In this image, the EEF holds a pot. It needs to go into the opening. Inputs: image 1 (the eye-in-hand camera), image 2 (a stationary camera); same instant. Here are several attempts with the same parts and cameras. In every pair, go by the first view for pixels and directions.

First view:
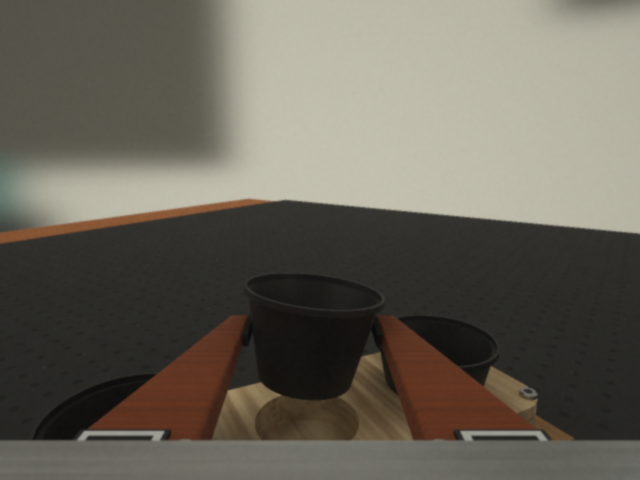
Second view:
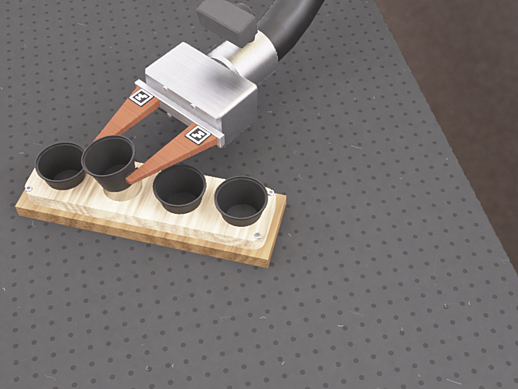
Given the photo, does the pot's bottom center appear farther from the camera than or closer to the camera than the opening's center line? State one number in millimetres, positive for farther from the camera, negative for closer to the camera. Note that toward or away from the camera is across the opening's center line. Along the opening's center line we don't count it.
2.9
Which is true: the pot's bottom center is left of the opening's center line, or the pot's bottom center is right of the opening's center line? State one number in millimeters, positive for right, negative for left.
-0.7

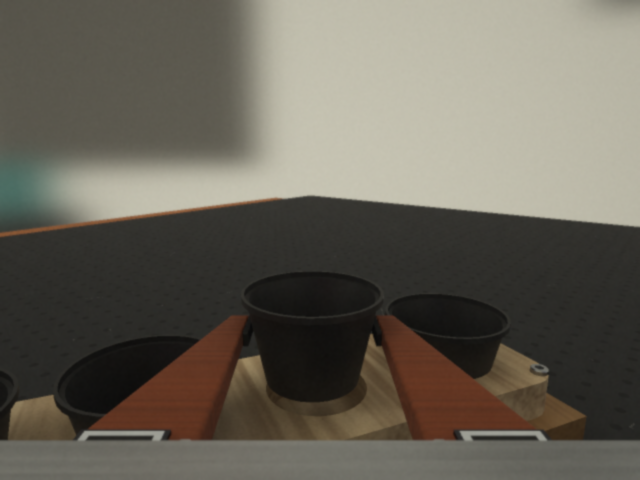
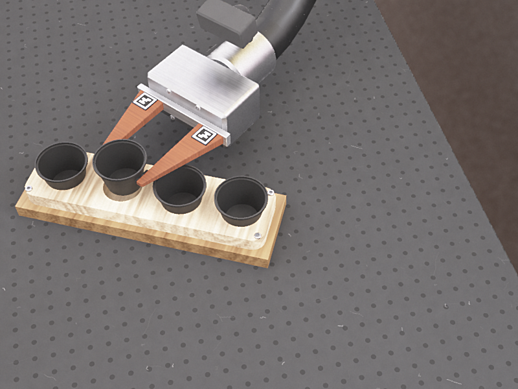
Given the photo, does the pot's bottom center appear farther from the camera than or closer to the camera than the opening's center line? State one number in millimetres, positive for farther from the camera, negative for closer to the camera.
-2.1
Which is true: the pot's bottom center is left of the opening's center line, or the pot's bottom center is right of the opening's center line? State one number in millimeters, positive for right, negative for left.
-1.4

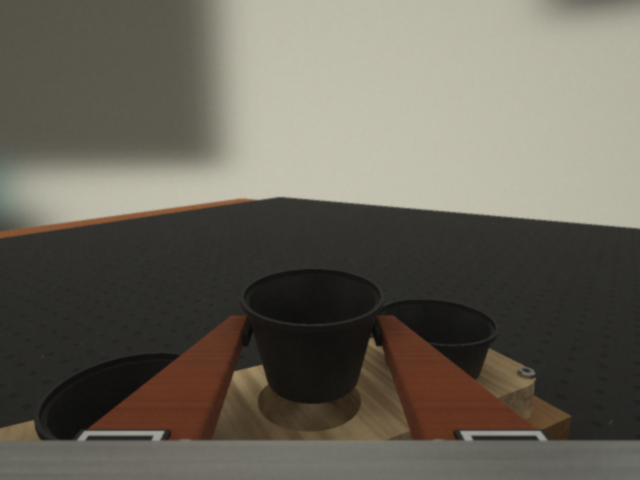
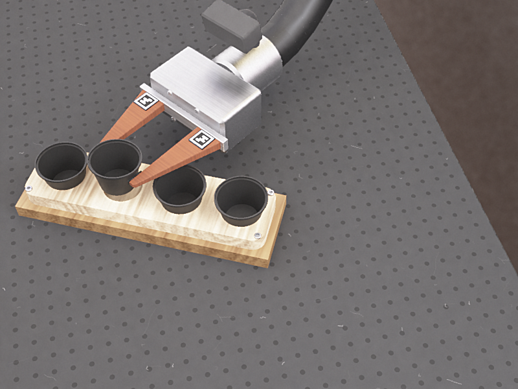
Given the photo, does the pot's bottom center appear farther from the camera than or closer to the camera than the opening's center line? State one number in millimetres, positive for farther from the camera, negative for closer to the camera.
2.9
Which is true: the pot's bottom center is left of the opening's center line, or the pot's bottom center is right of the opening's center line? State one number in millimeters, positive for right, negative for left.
1.1
